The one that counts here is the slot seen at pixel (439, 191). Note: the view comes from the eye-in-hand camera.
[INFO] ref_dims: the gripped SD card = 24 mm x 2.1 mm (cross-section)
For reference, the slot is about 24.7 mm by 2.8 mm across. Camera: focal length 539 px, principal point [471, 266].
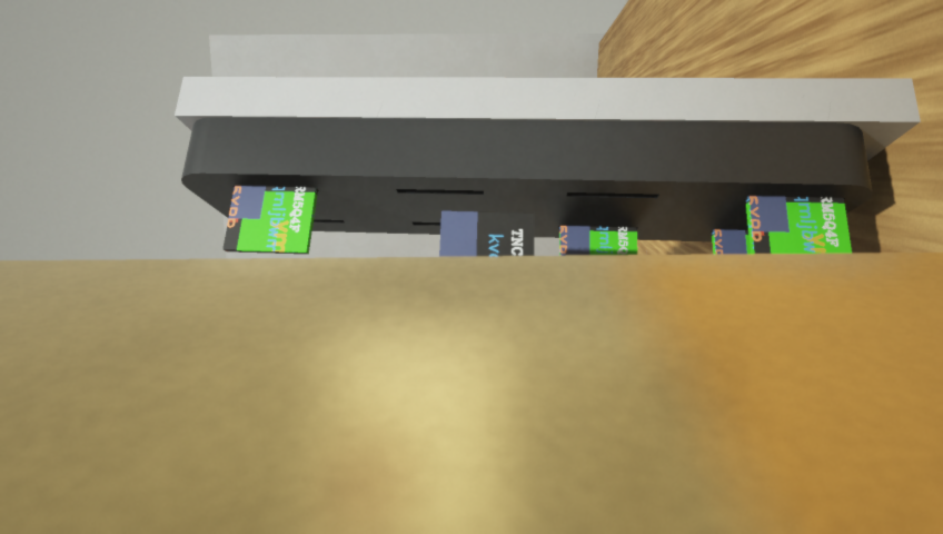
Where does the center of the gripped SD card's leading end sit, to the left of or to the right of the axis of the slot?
Right
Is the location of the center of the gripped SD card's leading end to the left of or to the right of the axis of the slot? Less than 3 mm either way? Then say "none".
Right
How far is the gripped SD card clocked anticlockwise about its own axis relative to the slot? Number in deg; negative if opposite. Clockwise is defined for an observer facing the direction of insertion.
-3
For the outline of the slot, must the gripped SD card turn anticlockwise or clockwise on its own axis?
Anticlockwise
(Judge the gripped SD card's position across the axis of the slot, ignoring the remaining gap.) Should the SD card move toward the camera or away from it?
away
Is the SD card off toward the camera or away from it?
toward
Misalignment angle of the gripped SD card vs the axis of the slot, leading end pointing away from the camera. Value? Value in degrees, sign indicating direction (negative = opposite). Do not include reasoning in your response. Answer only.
+1
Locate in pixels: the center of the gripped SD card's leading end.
[487, 213]
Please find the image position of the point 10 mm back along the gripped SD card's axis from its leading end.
[486, 249]
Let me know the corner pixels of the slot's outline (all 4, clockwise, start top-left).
[395, 188], [483, 190], [484, 194], [397, 193]
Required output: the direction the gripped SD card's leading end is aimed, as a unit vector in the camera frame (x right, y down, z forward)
[0.03, -0.96, 0.28]
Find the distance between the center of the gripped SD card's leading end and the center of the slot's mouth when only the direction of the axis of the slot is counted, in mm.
9 mm
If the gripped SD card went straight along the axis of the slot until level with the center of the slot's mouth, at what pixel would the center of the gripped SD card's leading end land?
[489, 180]
